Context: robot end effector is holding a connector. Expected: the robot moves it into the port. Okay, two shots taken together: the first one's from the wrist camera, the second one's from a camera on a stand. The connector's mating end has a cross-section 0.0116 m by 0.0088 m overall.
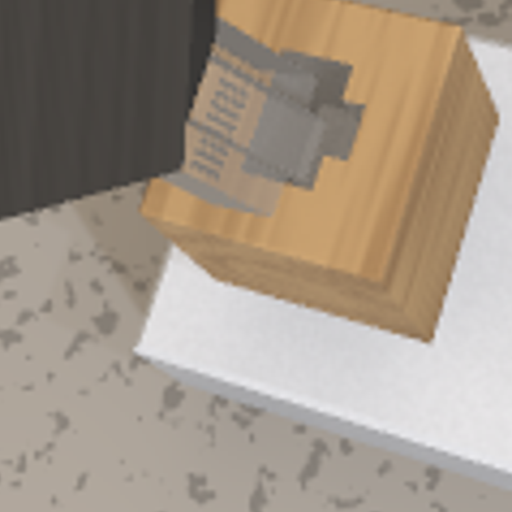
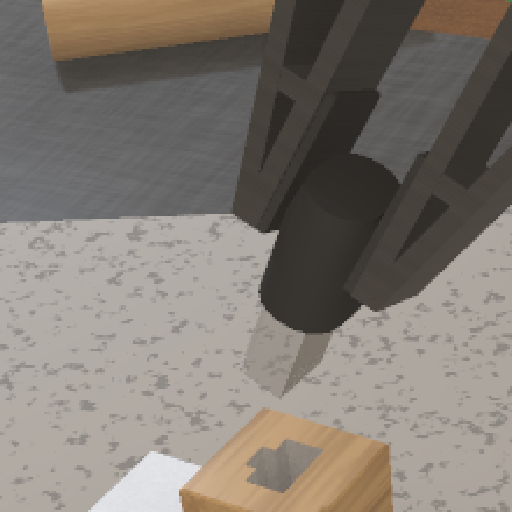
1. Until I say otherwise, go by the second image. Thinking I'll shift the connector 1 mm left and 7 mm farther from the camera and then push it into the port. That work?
No. That move goes the wrong way. Swing the connector's top 20 deg left and 12 deg farther from the camera, pivoting on its tip. Move the connector 1 mm left and 7 mm closer to the camera. Then push it straight in.
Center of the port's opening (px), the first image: [297, 118]
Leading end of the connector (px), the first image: [266, 143]
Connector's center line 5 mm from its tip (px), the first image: [227, 121]
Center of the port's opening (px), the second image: [284, 465]
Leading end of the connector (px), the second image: [282, 369]
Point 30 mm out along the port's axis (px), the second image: [265, 294]
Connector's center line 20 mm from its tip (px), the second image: [321, 270]
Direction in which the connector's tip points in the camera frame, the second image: [-0.29, 0.59, 0.75]
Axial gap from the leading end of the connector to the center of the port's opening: 13 mm
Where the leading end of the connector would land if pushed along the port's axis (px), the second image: [290, 439]
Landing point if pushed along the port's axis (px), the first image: [305, 190]

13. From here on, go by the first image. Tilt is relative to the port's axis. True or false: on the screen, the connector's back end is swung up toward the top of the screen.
True
